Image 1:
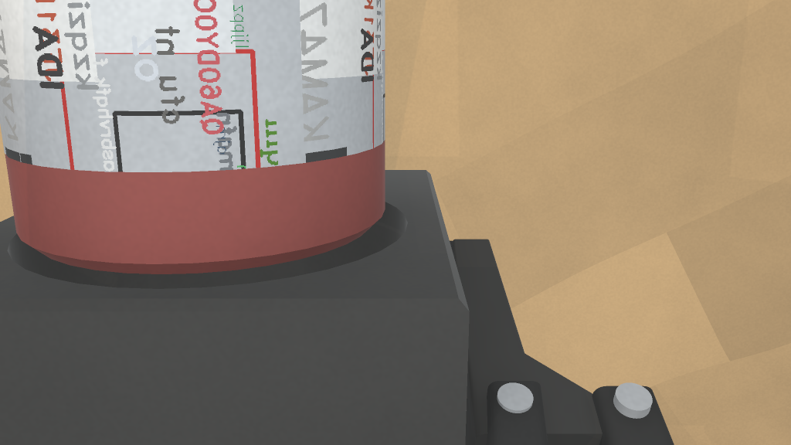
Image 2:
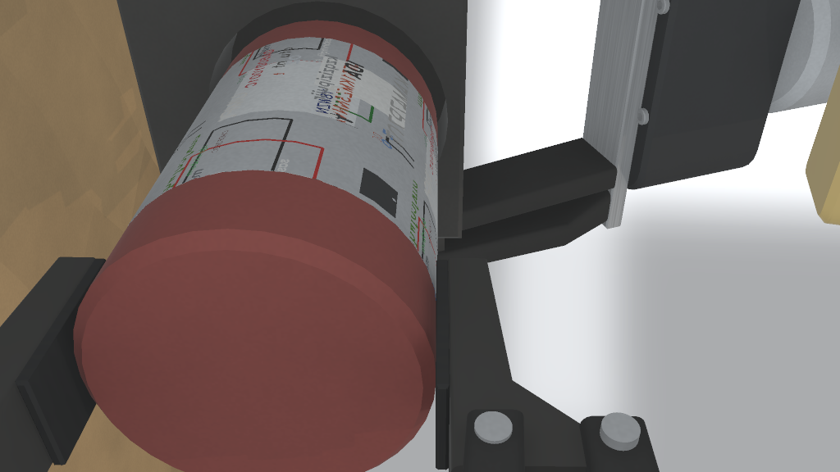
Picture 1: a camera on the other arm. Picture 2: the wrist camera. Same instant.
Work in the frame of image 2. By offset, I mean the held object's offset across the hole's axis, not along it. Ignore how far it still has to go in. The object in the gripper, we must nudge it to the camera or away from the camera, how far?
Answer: To the camera, 1.2 mm.
